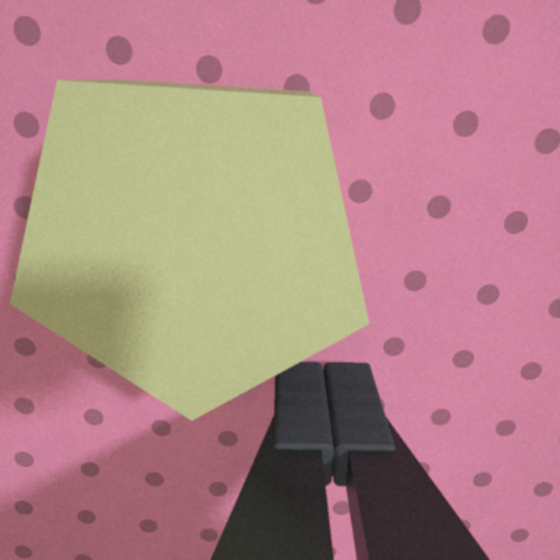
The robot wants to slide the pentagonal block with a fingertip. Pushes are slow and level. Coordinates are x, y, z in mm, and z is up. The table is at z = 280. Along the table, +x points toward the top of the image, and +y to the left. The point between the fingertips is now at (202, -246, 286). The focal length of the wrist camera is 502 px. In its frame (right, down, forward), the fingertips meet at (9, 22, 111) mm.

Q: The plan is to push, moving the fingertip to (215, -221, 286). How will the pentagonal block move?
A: It slides, and turns clockwise by about 25° (seen from above).

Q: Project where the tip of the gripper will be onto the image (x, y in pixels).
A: (206, 323)

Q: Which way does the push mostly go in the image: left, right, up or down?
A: left

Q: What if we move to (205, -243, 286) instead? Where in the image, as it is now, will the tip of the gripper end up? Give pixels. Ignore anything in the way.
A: (310, 366)
